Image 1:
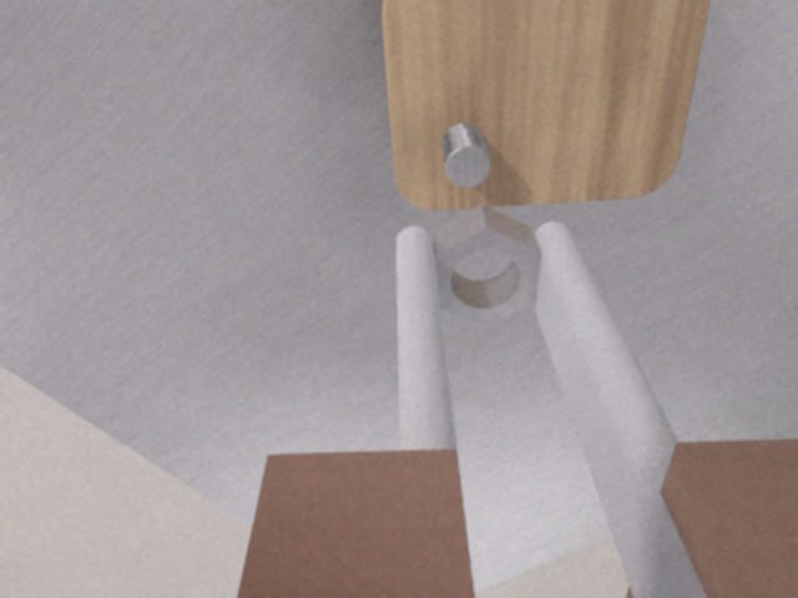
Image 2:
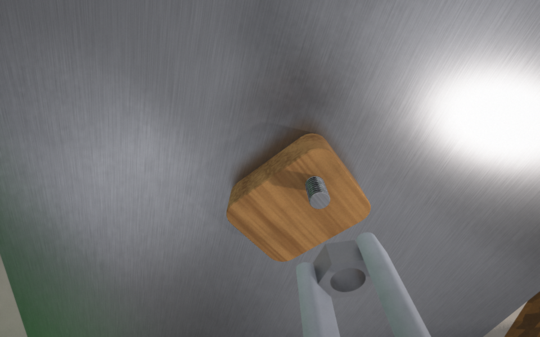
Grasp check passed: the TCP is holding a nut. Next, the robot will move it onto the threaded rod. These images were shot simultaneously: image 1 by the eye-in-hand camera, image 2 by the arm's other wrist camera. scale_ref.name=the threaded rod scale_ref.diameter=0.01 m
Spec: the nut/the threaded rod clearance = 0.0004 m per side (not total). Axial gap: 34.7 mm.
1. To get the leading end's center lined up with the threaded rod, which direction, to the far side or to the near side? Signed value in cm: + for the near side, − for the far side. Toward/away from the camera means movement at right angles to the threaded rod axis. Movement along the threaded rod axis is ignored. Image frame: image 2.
-0.14
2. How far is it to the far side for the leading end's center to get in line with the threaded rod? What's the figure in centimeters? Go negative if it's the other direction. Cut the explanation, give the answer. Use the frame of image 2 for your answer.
0.14
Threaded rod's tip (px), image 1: [468, 167]
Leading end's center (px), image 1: [480, 253]
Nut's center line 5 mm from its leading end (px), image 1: [483, 268]
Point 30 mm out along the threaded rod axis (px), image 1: [484, 233]
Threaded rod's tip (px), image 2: [319, 201]
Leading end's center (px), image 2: [340, 258]
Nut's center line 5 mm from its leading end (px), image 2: [344, 271]
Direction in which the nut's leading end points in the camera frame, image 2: [-0.03, -0.47, 0.88]
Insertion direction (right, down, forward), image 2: [-0.01, -0.48, 0.88]
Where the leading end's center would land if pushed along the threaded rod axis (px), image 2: [320, 198]
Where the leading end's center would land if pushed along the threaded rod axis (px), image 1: [463, 172]
